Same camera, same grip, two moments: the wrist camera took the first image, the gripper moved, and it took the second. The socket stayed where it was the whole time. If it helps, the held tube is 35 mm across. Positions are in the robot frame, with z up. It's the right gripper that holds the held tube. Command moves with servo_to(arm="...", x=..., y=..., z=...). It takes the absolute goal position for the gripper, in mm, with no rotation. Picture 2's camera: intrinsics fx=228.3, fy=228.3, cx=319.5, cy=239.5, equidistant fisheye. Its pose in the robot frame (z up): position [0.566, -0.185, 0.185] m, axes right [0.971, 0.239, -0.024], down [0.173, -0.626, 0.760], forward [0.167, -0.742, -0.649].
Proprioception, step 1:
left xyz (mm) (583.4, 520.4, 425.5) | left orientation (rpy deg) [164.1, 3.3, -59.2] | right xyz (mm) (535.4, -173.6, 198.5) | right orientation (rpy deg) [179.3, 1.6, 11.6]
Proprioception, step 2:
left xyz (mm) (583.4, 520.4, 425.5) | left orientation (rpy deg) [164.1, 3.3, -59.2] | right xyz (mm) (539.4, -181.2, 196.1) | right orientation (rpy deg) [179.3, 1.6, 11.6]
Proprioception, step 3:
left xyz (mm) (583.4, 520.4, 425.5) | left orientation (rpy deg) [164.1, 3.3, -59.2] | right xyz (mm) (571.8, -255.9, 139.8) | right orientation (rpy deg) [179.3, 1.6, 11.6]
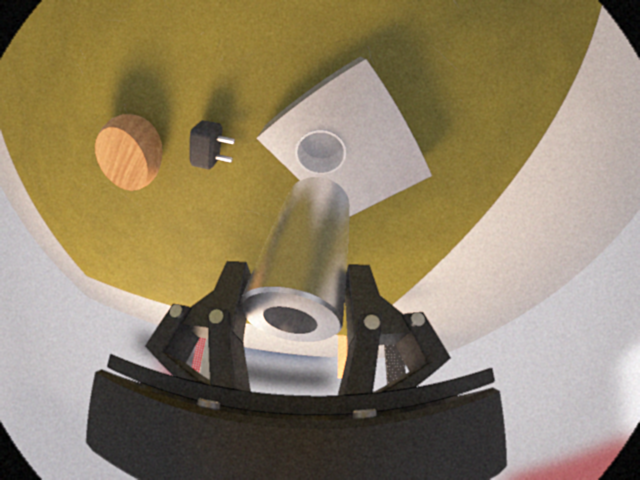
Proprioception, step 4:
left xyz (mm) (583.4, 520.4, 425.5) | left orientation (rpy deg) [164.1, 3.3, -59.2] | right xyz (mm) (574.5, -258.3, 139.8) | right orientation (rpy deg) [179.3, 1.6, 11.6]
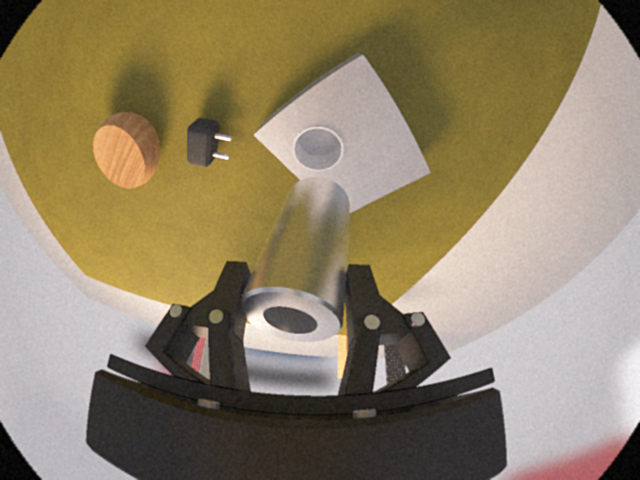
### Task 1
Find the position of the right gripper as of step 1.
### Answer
(535.4, -173.6, 198.5)

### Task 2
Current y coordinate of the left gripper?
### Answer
520.4 mm
